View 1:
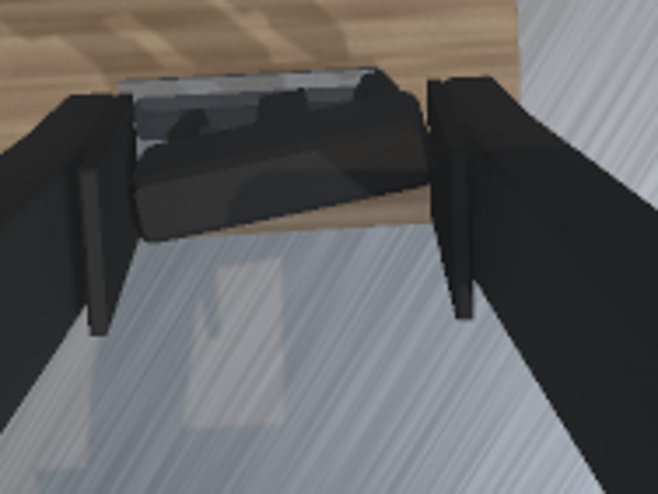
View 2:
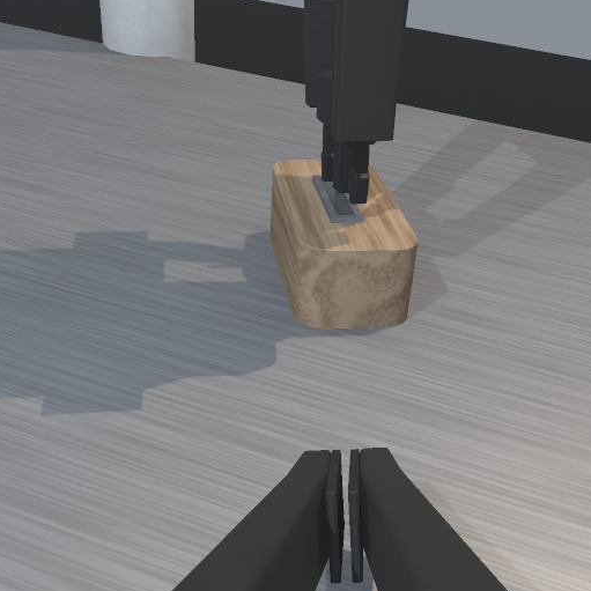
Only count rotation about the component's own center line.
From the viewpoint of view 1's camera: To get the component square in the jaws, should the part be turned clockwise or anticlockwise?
Clockwise

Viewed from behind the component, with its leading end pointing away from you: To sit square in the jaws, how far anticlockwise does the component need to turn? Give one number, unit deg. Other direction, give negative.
-10

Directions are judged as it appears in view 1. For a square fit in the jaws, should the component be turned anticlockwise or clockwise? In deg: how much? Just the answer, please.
Clockwise, 10°
